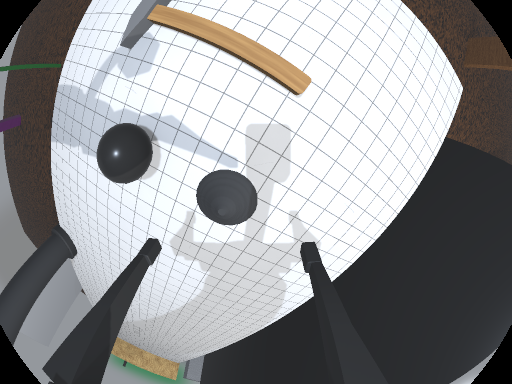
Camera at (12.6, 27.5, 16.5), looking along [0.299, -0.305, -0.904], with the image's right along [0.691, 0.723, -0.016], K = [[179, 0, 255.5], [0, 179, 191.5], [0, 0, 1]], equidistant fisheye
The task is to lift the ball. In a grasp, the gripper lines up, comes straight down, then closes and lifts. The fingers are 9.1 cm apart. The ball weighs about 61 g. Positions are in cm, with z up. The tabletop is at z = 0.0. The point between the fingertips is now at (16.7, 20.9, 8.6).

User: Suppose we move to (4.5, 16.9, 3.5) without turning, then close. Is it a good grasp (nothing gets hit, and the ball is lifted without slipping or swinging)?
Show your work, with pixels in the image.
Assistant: Open fingertips: (88, 151) and (151, 138)
Their height above the table: 3.5 cm
Way in: clear.
The fingers overlap it by 2.2 cm from their tips.
Width at the pads: 5.3 cm
Once gripped, the pads press on it about 20° from head-on.
Weight: about 61 g
Center of mass: (124, 153), 1.0 cm horizontally from the middle of where it's gripped
The pads can hold that.
Answer: Yes

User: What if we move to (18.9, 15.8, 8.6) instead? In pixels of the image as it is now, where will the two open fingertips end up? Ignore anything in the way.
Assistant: (158, 283) and (262, 293)

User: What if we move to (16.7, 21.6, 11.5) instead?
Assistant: (145, 271) and (321, 278)

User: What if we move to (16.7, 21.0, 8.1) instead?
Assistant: (164, 238) and (301, 240)

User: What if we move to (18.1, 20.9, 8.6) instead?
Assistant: (176, 256) and (312, 258)

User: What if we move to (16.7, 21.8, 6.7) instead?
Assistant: (176, 221) and (306, 221)

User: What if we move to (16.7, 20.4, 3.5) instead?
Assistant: (182, 209) and (285, 209)

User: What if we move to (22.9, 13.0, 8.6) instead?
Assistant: (181, 310) and (269, 317)

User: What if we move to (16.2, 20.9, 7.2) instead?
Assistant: (163, 227) and (292, 229)
